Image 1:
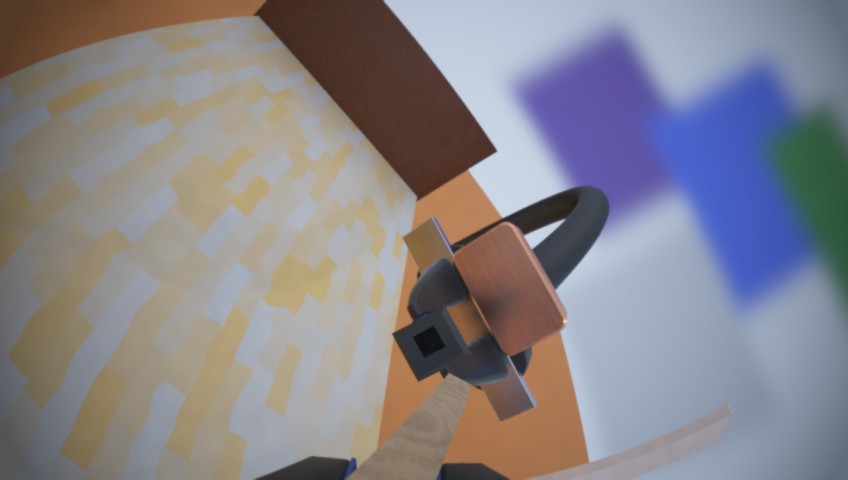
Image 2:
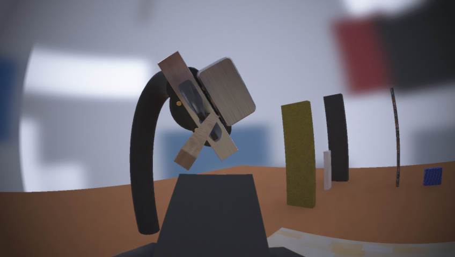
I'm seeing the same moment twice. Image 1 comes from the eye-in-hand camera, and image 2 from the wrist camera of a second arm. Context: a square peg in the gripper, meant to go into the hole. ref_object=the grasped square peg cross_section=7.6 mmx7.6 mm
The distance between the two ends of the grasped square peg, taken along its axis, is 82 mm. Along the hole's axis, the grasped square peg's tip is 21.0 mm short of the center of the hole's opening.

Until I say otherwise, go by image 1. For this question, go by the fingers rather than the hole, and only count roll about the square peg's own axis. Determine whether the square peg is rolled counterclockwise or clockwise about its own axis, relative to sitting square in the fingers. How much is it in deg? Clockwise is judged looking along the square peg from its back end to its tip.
Clockwise, 28°
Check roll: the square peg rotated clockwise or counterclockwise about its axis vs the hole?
Counterclockwise
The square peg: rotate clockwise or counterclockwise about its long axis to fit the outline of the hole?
Clockwise
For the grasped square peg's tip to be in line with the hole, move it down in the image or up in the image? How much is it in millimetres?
Up, 12.7 mm
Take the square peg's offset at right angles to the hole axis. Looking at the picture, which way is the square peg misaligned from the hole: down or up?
Down
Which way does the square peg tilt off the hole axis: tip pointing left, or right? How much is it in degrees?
Right, 7°
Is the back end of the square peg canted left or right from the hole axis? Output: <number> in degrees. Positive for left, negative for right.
+7
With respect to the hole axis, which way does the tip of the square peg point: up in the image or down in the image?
Down
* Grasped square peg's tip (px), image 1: x=454, y=389
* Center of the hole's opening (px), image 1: x=428, y=341
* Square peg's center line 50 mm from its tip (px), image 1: x=417, y=449
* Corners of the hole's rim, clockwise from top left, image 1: x=412, y=336, x=433, y=325, x=445, y=346, x=423, y=358
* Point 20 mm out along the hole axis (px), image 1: x=424, y=347
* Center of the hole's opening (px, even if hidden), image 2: x=221, y=198
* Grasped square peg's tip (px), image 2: x=184, y=159
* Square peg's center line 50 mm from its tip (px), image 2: x=206, y=127
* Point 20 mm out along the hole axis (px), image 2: x=221, y=165
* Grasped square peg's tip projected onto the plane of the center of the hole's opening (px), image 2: x=173, y=192
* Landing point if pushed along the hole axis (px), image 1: x=454, y=376
